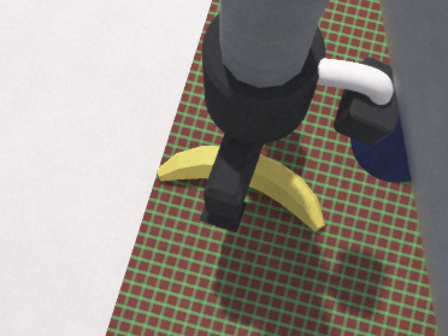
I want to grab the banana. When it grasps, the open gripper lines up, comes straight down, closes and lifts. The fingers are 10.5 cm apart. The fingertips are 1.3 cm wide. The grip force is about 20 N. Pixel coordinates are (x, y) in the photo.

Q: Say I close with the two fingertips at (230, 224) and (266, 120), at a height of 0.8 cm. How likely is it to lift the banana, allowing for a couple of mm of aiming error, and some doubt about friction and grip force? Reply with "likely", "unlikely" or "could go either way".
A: likely
